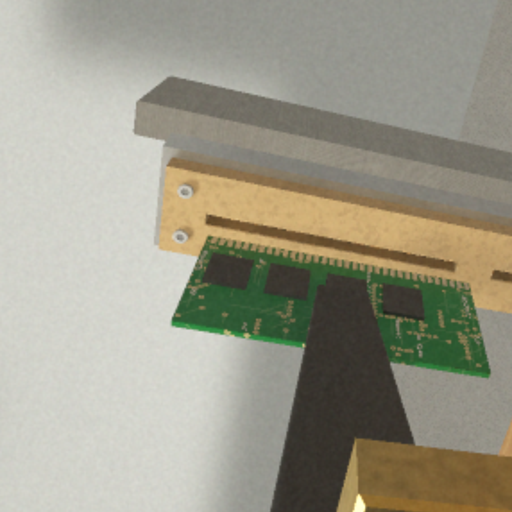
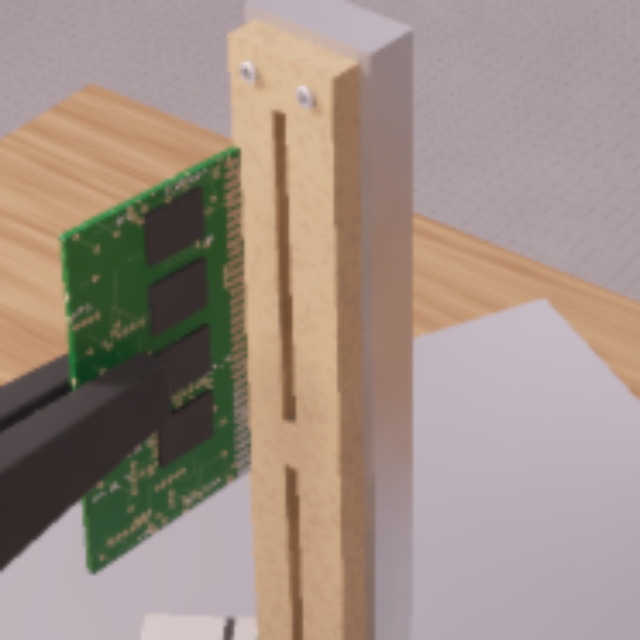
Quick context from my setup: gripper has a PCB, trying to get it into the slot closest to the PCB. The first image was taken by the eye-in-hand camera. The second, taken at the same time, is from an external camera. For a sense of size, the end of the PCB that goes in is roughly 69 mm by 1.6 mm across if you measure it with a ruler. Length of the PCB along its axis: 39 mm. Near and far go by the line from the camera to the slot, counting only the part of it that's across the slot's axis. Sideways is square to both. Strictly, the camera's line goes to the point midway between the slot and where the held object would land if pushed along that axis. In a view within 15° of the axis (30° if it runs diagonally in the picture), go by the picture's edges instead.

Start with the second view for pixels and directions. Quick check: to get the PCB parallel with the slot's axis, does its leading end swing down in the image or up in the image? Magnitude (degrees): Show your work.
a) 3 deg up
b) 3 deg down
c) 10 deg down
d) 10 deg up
Leading end at (243, 313)
10 mm back along its center line: (203, 337)
If it were straight, that would be at (204, 340)
The difference has a component of 3.2 px up in the image
At about 5.72 px/mm, that's 3.2 / 5.72 = 0.6 mm
Its back end leans asin(0.6 / 10) = 3° that way, so its leading end points down in the image
Answer: a

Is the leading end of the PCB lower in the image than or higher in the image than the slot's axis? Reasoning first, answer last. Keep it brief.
Leading end at (243, 313), slot at (284, 276)
Gap along the axis ≈ 11.7 mm
Pushed straight in, it lands at (287, 283)
Its miss has a component of 8.0 px down in the image
Scale that way ≈ 5.49 px/mm
Offset = 8.0 / 5.49 = 1.5 mm
Answer: Lower

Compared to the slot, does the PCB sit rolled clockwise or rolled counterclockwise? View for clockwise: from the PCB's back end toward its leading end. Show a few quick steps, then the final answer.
Across its leading end, its midline runs from (238, 153) to (249, 461)
Matched to the slot, that would run from (241, 154) to (245, 459)
So it's rolled about 2° counterclockwise
Answer: Counterclockwise
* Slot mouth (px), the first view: (335, 244)
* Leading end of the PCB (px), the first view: (341, 261)
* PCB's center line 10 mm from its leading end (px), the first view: (339, 281)
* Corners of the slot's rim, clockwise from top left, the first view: (207, 214), (457, 263), (454, 271), (206, 224)
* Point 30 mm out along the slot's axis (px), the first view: (336, 299)
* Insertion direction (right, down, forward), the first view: [-0.07, -0.50, 0.86]
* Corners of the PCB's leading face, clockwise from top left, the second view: (234, 151), (241, 154), (252, 463), (246, 459)
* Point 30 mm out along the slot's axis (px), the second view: (167, 356)
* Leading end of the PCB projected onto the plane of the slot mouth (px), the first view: (340, 242)

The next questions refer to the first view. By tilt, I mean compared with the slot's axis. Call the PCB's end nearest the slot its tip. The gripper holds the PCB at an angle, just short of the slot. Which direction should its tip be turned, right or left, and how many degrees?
Left, 3 degrees

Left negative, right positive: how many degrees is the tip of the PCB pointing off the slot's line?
3°
